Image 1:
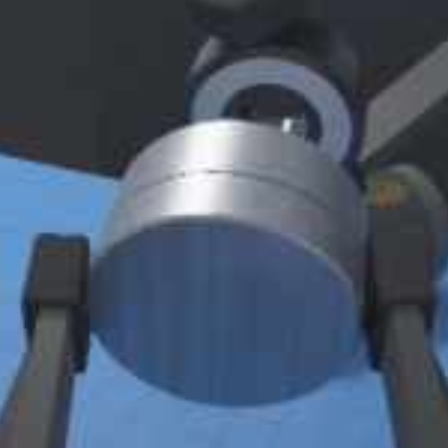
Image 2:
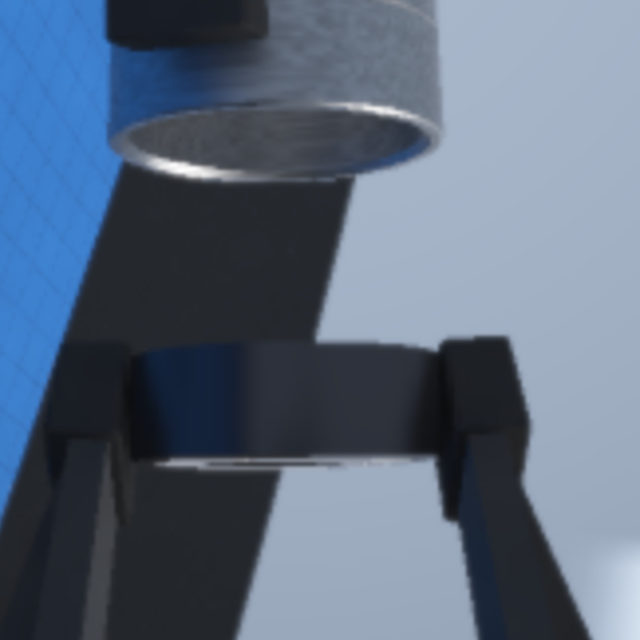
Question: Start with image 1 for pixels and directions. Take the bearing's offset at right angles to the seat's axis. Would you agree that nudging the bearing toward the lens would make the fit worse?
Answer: Yes
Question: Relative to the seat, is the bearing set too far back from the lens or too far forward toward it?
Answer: Too far forward toward the lens, 1.9 mm.
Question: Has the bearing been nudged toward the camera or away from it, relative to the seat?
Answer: Toward it
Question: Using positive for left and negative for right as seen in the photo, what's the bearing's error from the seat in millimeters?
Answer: -1.9 mm
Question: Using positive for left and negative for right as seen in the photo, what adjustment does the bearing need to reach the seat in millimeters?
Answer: +1.9 mm
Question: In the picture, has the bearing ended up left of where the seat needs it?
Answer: No
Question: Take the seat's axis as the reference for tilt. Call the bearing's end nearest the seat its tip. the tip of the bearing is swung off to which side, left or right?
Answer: left
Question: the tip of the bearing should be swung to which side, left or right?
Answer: right
